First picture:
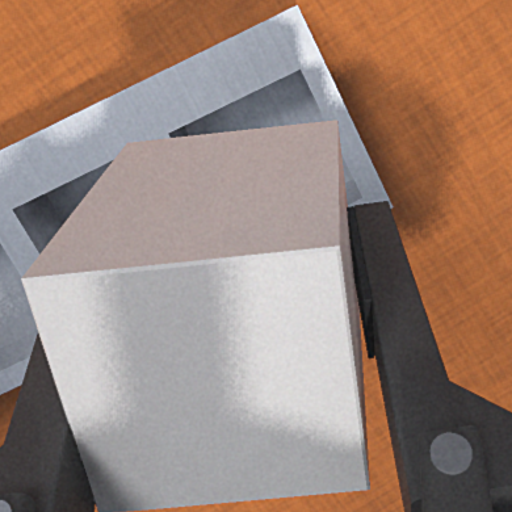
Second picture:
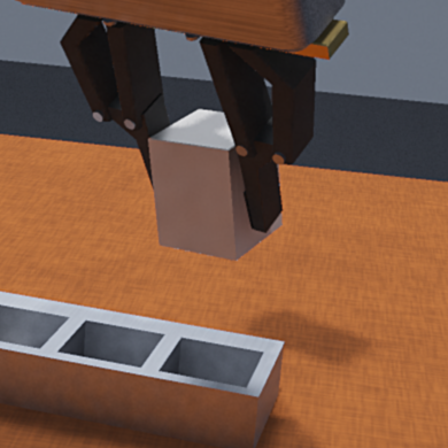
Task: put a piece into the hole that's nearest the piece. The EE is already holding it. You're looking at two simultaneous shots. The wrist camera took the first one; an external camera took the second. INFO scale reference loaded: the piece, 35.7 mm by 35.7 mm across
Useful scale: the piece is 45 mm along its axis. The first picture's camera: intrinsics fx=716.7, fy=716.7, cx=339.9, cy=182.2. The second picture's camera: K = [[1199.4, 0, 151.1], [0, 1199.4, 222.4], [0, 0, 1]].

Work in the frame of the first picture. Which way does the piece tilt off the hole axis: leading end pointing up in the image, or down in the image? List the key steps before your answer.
Leading end at (249, 225)
30 mm back along its center line: (225, 321)
If it were straight, that would be at (237, 287)
The difference has a component of 35.0 px down in the image
At about 6.78 px/mm, that's 35.0 / 6.78 = 5.2 mm
Its rear end leans asin(5.2 / 30) = 10° that way, so its leading end points up in the image
Answer: Up

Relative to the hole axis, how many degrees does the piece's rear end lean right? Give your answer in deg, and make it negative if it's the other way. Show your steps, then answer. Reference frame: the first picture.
Leading end at (249, 225)
30 mm back along its center line: (225, 321)
If it were straight, that would be at (237, 287)
The difference has a component of 13.8 px left
At about 7.3 px/mm, that's 13.8 / 7.3 = 1.9 mm
Its rear end leans asin(1.9 / 30) = 4° that way, so its leading end points right
Answer: -4

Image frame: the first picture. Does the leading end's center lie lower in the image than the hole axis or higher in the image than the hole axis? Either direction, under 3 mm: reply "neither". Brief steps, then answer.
Leading end at (249, 225), hole at (267, 166)
Gap along the axis ≈ 54.2 mm
Pushed straight in, it lands at (260, 164)
Its miss has a component of 2.3 px up in the image
Scale that way ≈ 3.9 px/mm
Offset = 2.3 / 3.9 = 0.6 mm
Answer: neither

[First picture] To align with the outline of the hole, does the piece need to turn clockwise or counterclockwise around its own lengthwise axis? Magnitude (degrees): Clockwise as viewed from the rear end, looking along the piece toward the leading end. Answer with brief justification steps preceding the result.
Across its leading end, its midline runs from (150, 235) to (348, 214)
Matched to the hole, that would run from (162, 262) to (340, 186)
So it's rolled about 19° clockwise
Answer: Counterclockwise, 19°

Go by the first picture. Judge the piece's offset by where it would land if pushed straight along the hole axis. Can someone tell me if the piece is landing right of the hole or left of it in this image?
It's landing left of it.

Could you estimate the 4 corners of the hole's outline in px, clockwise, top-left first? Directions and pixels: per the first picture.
(168, 133), (300, 69), (362, 197), (235, 258)

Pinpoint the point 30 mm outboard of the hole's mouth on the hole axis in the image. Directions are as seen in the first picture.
(263, 195)

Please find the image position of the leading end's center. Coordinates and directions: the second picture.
(221, 235)

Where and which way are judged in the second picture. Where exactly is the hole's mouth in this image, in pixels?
(212, 361)

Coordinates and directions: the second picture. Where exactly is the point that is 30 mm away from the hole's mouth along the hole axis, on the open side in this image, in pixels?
(218, 293)

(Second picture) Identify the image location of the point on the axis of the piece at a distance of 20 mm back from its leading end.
(217, 189)

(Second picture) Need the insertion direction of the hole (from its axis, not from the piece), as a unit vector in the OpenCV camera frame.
[-0.07, 0.95, 0.32]

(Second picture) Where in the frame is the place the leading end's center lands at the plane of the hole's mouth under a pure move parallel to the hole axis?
(210, 359)

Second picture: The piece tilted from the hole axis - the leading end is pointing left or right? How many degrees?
Right, 9°

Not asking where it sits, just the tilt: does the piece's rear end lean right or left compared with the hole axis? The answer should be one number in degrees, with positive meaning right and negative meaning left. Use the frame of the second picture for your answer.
-9
